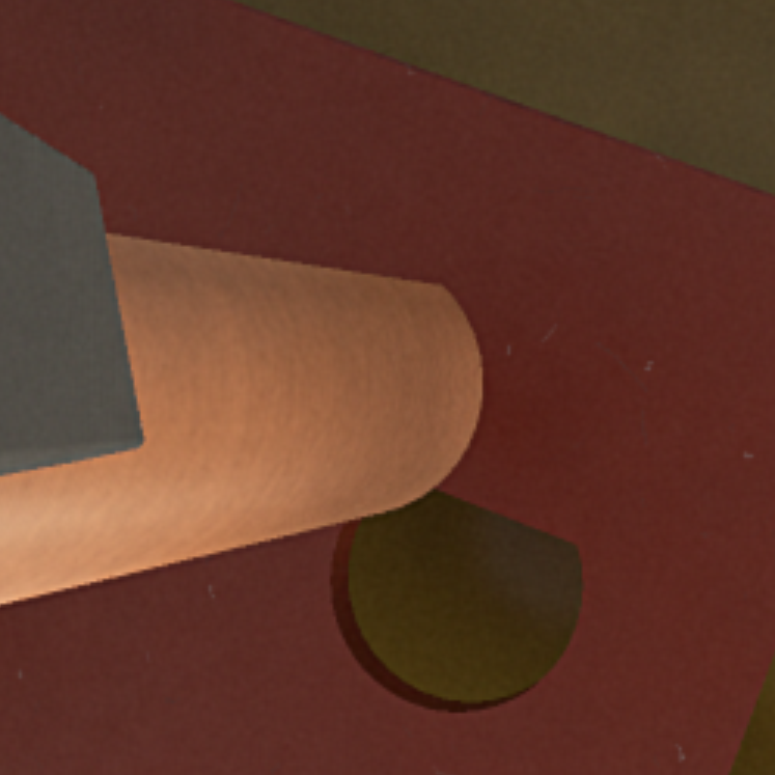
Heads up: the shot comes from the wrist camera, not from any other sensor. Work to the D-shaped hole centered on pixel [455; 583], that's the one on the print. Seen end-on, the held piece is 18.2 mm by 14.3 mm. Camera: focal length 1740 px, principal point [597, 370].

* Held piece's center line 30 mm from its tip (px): [152, 386]
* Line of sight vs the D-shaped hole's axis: 13.8°
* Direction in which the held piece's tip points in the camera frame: [0.21, 0.00, 0.98]

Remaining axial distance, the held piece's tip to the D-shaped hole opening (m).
Unclear from nearly end-on: roughly 0.0170 to 0.0320 m. A look from the side would settle it.
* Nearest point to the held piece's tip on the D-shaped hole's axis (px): [387, 613]
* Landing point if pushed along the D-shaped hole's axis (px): [427, 386]

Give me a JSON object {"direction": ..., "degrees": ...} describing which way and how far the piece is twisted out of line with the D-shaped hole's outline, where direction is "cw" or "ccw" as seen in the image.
{"direction": "ccw", "degrees": 32.1}

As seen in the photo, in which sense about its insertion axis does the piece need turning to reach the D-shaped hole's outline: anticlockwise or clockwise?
clockwise

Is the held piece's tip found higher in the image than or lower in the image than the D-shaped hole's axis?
Higher

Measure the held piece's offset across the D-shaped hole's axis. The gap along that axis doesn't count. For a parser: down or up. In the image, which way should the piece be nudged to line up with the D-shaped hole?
down

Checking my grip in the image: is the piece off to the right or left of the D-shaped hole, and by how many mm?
Left, 2.3 mm

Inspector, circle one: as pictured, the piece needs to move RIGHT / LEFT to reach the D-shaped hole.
Right

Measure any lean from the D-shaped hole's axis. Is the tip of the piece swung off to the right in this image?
Yes.
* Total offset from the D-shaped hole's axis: 0.0160 m
